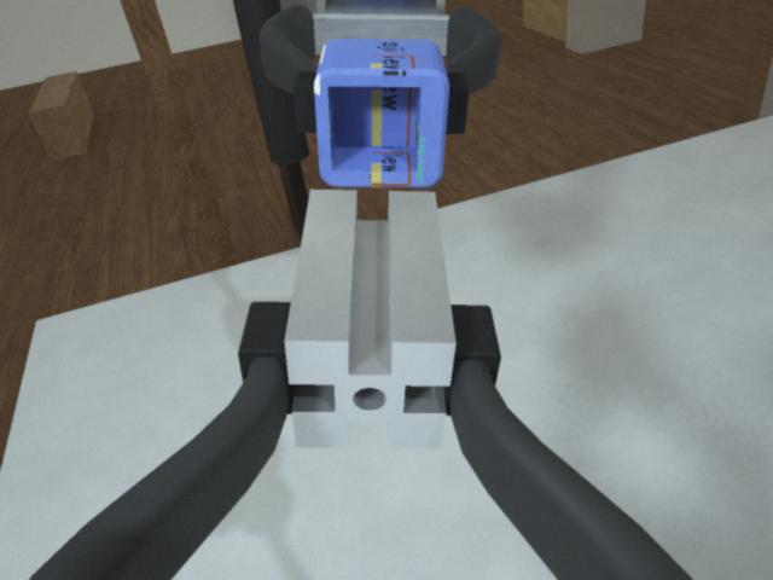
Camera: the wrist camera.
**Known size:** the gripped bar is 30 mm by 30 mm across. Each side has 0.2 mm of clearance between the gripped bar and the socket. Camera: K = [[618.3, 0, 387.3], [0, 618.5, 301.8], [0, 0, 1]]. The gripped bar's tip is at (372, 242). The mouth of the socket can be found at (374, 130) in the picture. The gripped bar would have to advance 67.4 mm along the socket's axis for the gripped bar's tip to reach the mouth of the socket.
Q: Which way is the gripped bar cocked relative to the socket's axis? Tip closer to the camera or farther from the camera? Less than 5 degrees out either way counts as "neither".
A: neither
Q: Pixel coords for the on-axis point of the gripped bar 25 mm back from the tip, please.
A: (371, 304)
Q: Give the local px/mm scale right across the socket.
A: 2.9
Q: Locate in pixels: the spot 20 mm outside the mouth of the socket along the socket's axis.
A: (374, 157)
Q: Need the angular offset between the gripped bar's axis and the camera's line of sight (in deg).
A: 34
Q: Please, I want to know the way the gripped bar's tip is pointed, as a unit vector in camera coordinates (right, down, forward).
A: [-0.01, -0.64, 0.77]
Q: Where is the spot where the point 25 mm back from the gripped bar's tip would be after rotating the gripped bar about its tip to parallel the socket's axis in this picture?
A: (371, 304)
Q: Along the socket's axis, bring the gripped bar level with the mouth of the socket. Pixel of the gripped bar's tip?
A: (373, 130)
